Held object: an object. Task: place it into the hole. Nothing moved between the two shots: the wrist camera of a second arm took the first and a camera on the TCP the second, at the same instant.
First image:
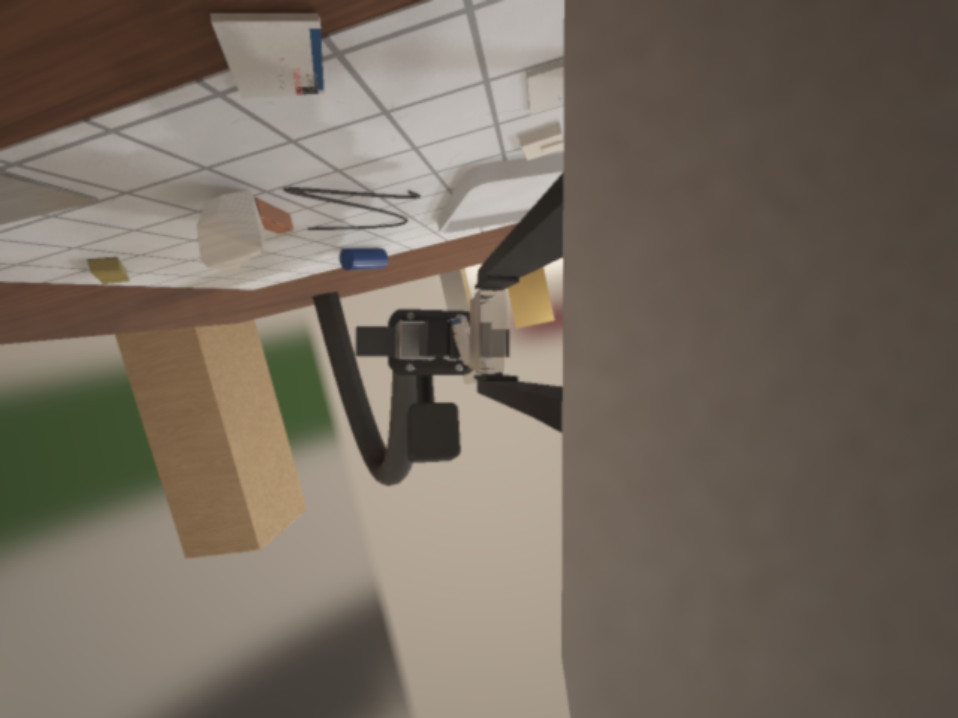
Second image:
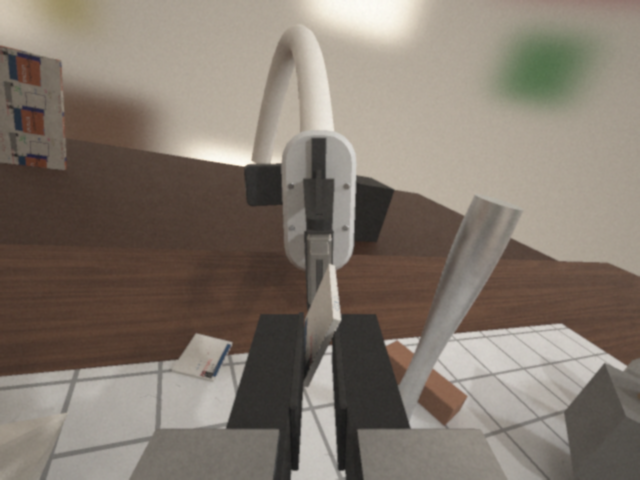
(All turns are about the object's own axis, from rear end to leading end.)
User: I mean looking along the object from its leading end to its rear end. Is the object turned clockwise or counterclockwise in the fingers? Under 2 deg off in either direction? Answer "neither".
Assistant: counterclockwise
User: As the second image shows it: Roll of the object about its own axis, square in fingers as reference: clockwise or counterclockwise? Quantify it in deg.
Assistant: clockwise, 21 deg
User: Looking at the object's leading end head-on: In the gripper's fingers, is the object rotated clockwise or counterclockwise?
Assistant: counterclockwise
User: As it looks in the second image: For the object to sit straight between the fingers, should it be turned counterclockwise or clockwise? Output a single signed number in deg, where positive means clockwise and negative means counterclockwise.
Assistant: -21
